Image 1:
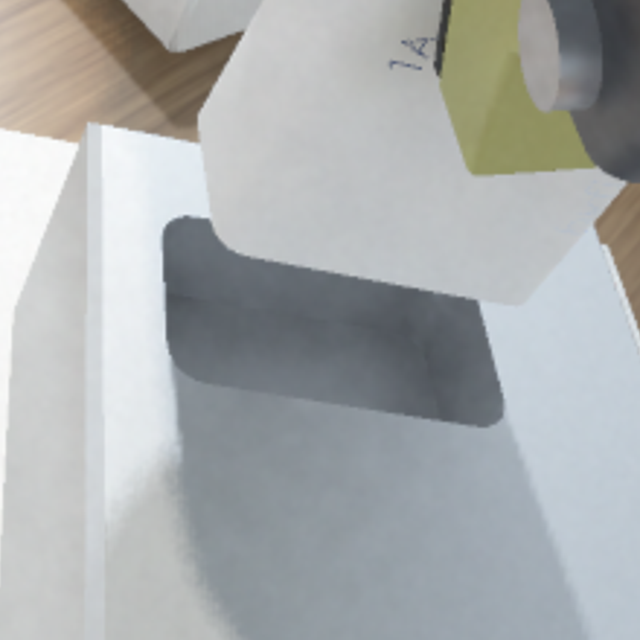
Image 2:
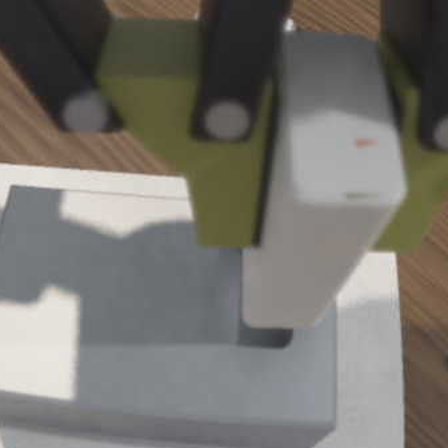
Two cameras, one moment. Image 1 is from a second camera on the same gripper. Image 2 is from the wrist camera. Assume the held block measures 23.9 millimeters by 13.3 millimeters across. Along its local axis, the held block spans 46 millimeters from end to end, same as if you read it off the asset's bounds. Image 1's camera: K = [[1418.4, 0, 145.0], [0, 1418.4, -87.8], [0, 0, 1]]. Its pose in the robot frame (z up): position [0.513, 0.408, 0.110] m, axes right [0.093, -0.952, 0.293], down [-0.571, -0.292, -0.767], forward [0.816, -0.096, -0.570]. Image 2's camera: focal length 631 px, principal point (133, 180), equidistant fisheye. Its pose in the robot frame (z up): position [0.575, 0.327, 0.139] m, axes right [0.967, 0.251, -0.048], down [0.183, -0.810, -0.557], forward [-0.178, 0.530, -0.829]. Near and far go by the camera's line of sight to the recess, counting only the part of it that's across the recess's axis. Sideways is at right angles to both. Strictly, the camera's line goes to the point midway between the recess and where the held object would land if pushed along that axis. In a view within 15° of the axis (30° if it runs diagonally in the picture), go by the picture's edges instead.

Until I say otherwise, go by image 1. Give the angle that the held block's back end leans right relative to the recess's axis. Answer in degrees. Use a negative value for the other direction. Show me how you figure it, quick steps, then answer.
Tip at (357, 210)
10 mm back along its center line: (424, 114)
If it were straight, that would be at (415, 112)
The difference has a component of 9.2 px right
At about 15.64 px/mm, that's 9.2 / 15.64 = 0.6 mm
Its back end leans asin(0.6 / 10) = 3° that way, so its tip points left
Answer: 3
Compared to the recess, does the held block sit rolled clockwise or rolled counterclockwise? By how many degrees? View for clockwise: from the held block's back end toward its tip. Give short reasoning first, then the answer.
Across its tip, its midline runs from (210, 180) to (495, 239)
Matched to the recess, that would run from (209, 174) to (497, 245)
So it's rolled about 3° counterclockwise
Answer: 3° counterclockwise
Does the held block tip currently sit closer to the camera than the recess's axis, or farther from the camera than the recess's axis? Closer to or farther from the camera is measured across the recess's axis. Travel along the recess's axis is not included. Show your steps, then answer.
Image 1: tip at (357, 210), recess at (331, 317)
Image 2: tip at (279, 263), recess at (255, 283)
Let g be the gap along the axis, d the offset away from image 1's camera, and s the offset to the right in image 1
s ≈ -2.2 mm
In image 1 it looks 7.1 mm out along the axis: 0.7 g + 0.72 d + 0.01 s = 7.1
In image 2 it looks 3.0 mm across the axis (right is positive): 0.95 d - 0.31 s = 3.0
Solving: g = 7.7 mm, d = 2.4 mm
Answer: Farther
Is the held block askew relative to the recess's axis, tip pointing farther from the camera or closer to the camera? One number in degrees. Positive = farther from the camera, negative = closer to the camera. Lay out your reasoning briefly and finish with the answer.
If it were straight, the held block would be seen about 48° from end-on
It's seen about 50° from end-on
Its back end leans 50 - 48 = 2° farther from the camera, so its tip points closer to the camera
Answer: -2
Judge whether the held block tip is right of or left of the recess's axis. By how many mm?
2.2 mm left
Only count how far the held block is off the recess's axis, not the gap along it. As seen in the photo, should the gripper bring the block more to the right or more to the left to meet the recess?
It should bring it more to the right.
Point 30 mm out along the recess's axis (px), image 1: (518, 10)
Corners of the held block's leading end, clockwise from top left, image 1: (201, 117), (475, 177), (518, 306), (220, 250)
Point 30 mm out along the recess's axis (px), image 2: (280, 195)
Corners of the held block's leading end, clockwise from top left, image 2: (246, 205), (309, 207), (314, 325), (246, 324)
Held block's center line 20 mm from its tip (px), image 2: (300, 210)
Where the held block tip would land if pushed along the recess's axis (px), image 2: (273, 281)
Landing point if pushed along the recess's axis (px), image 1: (317, 279)
